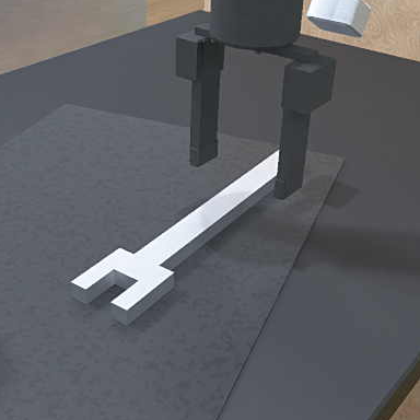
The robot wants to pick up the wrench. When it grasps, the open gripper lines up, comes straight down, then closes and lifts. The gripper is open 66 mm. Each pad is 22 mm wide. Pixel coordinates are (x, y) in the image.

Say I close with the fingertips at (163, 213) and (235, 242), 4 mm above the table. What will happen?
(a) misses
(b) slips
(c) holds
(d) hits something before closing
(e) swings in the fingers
c
